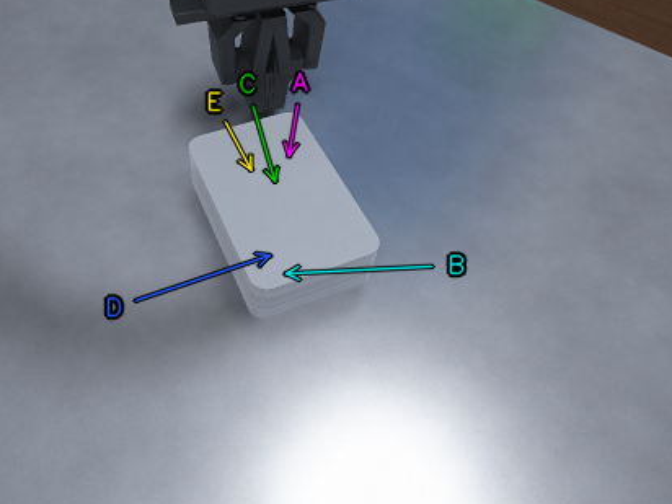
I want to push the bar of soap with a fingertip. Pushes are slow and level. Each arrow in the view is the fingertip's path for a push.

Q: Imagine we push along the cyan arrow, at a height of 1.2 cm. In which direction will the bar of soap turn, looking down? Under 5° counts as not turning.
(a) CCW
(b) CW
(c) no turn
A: b
